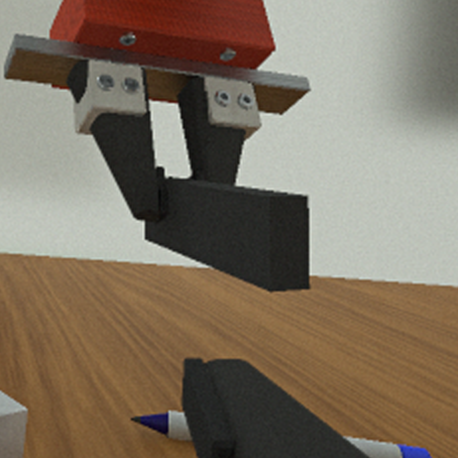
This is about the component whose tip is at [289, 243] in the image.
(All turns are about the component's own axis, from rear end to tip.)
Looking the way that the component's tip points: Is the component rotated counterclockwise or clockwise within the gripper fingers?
clockwise
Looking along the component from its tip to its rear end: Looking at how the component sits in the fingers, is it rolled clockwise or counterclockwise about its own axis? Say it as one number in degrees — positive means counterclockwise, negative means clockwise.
6
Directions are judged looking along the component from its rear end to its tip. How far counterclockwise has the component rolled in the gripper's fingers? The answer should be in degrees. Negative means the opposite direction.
-6
